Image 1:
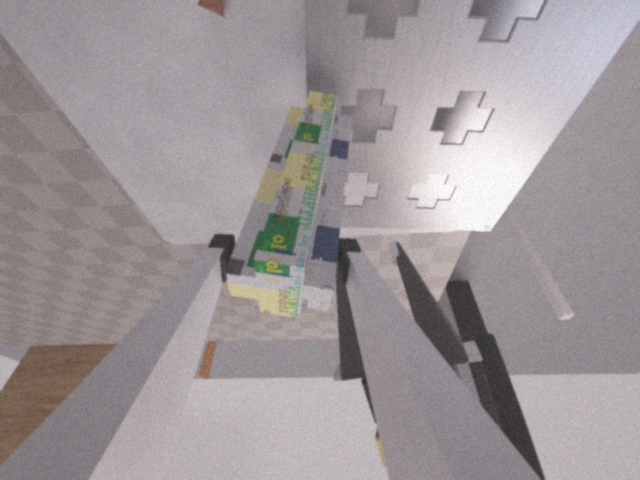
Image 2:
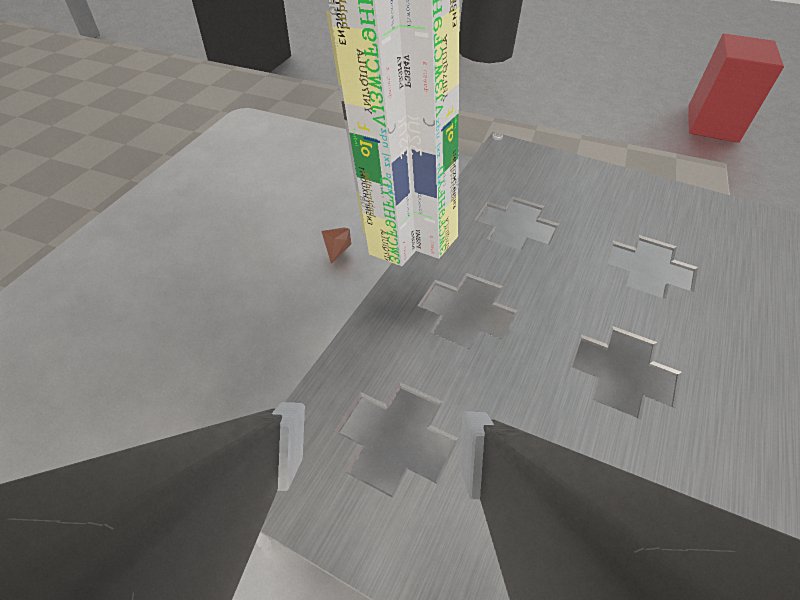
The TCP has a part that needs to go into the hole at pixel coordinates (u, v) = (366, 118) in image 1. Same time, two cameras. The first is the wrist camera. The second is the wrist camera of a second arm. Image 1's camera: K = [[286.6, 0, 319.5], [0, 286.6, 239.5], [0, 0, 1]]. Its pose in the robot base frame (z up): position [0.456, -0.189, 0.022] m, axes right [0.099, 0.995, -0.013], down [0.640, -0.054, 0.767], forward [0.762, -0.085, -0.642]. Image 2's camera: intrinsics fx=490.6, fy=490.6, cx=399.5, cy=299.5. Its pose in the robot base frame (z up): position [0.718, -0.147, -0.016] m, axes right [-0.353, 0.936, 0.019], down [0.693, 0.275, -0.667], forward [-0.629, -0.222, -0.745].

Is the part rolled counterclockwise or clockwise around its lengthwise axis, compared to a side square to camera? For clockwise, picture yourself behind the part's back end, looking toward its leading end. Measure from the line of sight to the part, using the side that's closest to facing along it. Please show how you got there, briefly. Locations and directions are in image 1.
Across its leading end, its midline runs from (290, 118) to (349, 128)
Square to the camera, that would run from (291, 115) to (348, 131)
So it's rolled about 7° counterclockwise
=> Counterclockwise
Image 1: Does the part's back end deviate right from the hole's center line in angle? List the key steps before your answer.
Leading end at (320, 123)
50 mm back along its center line: (309, 167)
If it were straight, that would be at (319, 167)
The difference has a component of 9.4 px left
At about 1.75 px/mm, that's 9.4 / 1.75 = 5.4 mm
Its back end leans asin(5.4 / 50) = 6° that way, so its leading end points right
=> No
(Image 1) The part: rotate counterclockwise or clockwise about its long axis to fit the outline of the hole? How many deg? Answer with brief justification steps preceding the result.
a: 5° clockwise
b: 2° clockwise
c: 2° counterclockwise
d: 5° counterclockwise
Across its leading end, its midline runs from (290, 118) to (349, 128)
Matched to the hole, that would run from (290, 121) to (349, 125)
So it's rolled about 5° clockwise
=> d
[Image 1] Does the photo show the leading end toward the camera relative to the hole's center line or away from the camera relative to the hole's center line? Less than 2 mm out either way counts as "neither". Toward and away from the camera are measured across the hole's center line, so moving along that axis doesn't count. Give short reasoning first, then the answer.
Image 1: leading end at (320, 123), hole at (366, 118)
Image 2: leading end at (409, 234), hole at (467, 308)
Let g be the gap along the axis, d the offset away from image 1's camera, and s the offset to the right in image 1
s ≈ -33.4 mm
In image 1 it looks -4.8 mm out along the axis: 0.47 g + 0.87 d + 0.13 s = -4.8
In image 2 it looks 28.5 mm out along the axis: 0.67 g - 0.74 d - 0.06 s = 28.5
Solving: g = 24.4 mm, d = -13.7 mm
=> Toward
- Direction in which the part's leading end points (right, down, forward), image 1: [0.12, -0.76, 0.64]
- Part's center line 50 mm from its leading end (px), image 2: (401, 131)
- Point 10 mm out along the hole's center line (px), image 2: (470, 293)
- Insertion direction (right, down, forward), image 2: [-0.02, 0.67, 0.75]
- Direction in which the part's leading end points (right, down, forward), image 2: [0.08, 0.70, 0.71]
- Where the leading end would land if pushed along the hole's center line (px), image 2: (408, 272)
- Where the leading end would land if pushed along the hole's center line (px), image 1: (320, 106)
